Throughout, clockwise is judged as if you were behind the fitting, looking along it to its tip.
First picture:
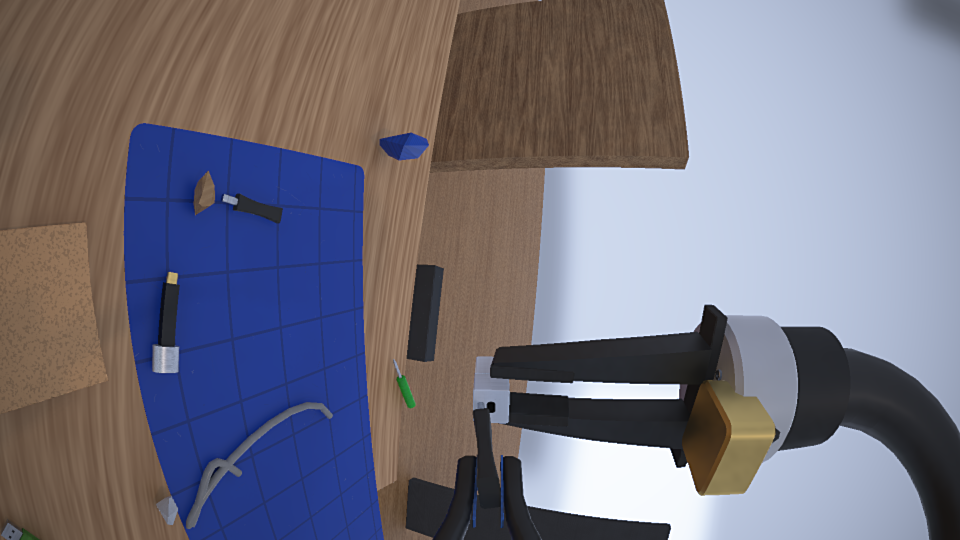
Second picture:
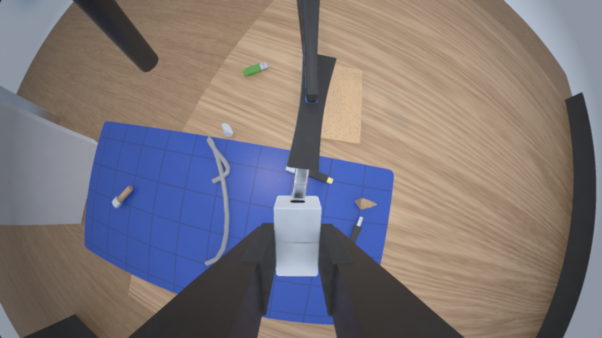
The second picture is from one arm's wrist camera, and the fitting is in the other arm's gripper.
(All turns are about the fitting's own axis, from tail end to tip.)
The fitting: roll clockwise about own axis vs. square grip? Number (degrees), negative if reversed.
-7
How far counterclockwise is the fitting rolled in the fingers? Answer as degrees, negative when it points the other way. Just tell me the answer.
7
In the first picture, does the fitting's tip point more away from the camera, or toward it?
Away
